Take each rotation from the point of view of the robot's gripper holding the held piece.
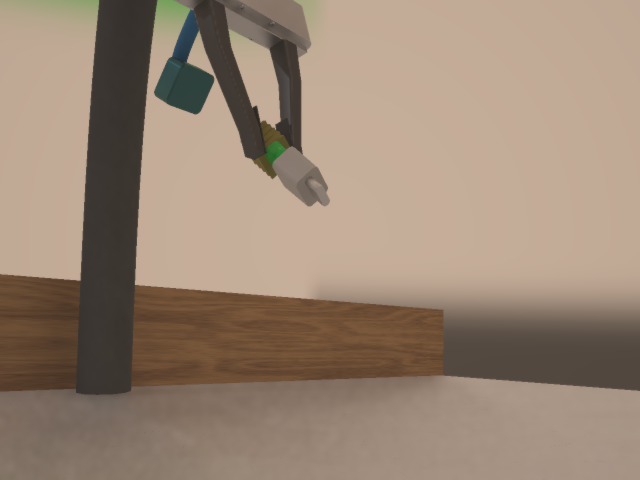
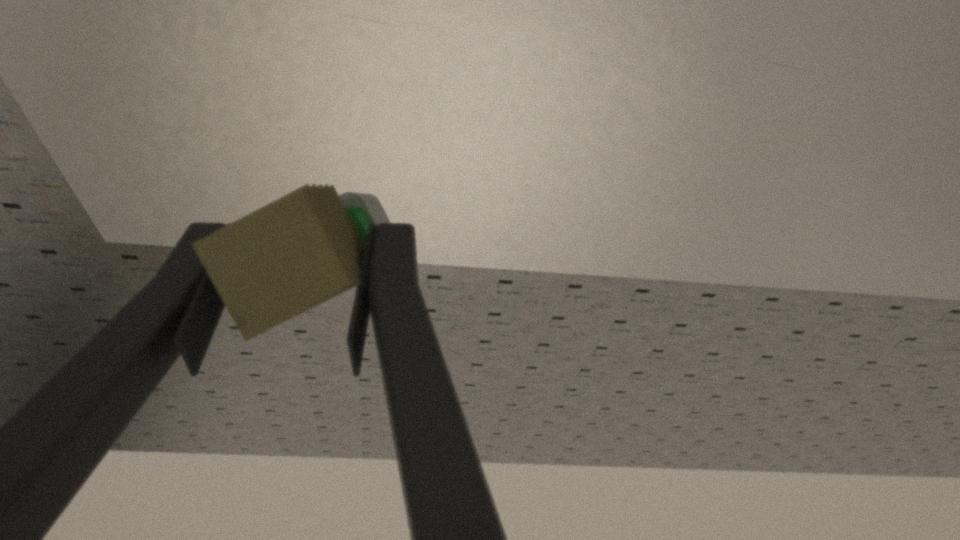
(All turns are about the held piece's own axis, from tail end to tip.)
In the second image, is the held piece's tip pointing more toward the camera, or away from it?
Away
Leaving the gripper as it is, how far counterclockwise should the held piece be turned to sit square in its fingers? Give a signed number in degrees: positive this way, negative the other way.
-27
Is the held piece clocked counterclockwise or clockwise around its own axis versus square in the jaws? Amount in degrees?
Counterclockwise, 27°
